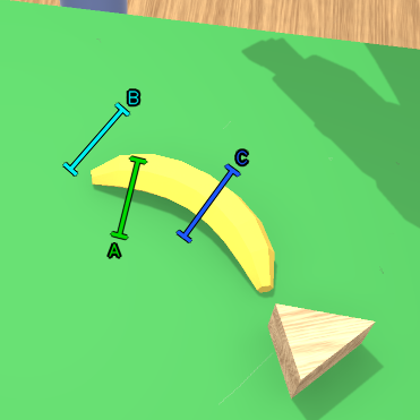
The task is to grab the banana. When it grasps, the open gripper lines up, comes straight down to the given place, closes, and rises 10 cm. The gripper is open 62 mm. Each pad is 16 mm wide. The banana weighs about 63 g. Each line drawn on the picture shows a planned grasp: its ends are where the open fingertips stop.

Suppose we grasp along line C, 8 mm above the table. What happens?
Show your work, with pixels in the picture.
Open fingertips: [184, 236] and [232, 170]
Way in: clear.
The fingers overlap it by 18 mm from their tips.
Width at the pads: 31 mm
Once gripped, the pads press on it head-on.
Weight: about 63 g
Center of mass: [195, 201], 7 mm horizontally from the middle of where it's gripped
The pads can hold that.
Answer: It's held firmly, and lifts cleanly.
